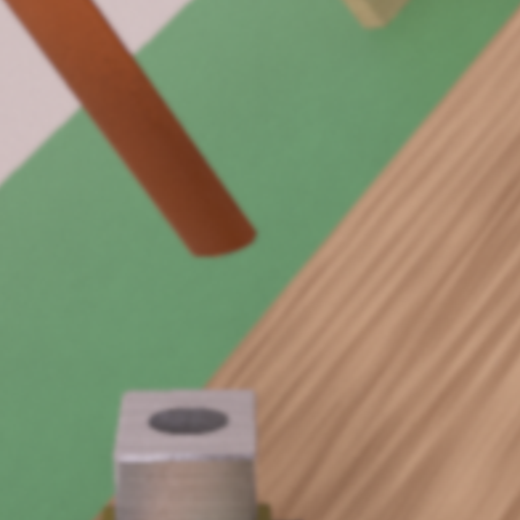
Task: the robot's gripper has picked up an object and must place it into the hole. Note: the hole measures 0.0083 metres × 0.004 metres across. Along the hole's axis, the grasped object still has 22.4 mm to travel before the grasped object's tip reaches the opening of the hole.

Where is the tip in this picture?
[226, 246]
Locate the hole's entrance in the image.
[188, 420]
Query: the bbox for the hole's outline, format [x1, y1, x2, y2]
[147, 406, 229, 435]
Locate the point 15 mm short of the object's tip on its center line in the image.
[135, 121]
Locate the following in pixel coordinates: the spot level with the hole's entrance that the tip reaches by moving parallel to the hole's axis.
[223, 444]
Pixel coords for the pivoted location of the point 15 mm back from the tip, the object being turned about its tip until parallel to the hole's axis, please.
[228, 96]
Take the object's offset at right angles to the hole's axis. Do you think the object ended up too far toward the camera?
Yes
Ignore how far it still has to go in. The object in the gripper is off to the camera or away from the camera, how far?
To the camera, 3 mm.
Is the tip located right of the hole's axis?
yes
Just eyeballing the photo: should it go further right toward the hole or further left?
It should go further left.
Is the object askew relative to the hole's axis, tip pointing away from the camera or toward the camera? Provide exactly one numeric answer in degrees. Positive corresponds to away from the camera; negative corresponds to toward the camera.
1
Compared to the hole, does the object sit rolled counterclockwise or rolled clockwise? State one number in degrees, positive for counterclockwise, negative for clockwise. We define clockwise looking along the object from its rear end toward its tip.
-27
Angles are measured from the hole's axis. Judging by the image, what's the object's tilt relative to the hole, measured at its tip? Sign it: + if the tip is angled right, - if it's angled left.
32°
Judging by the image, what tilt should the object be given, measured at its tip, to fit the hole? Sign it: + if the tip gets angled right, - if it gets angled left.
-32°
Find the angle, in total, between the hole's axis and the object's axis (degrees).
32
